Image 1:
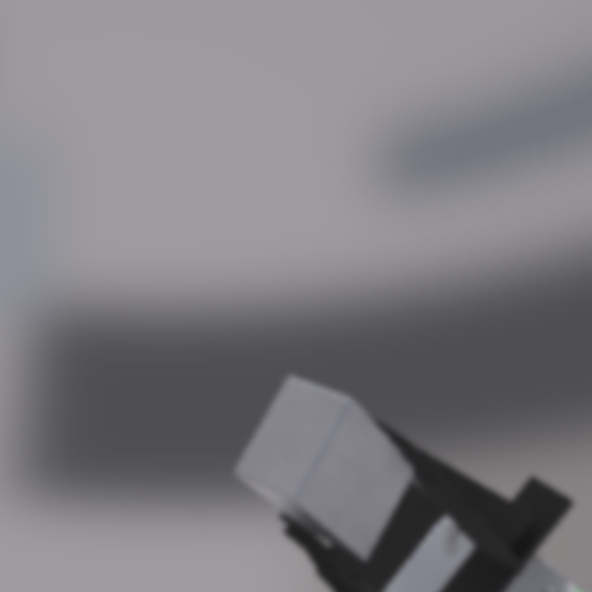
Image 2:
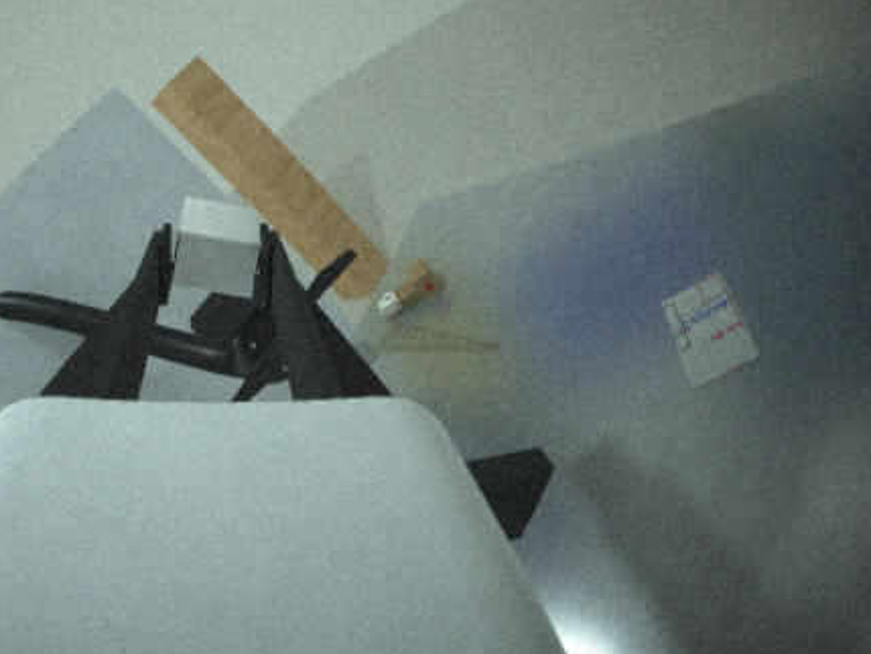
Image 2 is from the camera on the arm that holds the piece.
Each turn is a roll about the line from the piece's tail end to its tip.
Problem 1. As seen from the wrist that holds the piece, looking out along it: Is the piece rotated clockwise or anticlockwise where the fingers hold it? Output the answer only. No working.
clockwise
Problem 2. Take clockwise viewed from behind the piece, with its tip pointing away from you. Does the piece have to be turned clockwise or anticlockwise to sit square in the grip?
anticlockwise
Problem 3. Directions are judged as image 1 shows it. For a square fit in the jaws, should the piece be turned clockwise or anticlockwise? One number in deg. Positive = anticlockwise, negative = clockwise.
-10.5
